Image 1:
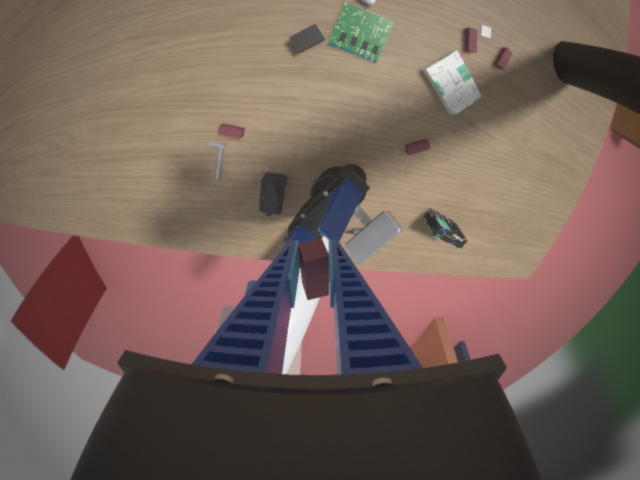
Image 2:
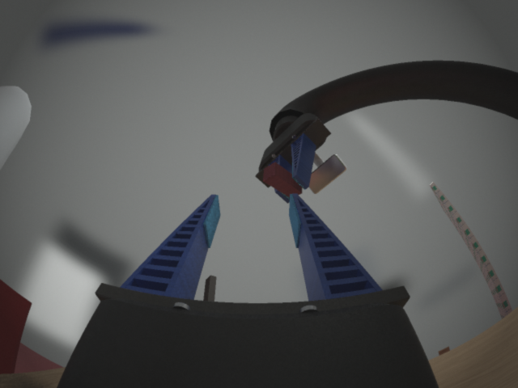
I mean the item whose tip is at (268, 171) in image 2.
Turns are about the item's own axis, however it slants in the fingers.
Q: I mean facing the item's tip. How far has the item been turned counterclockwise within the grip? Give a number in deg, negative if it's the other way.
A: -17
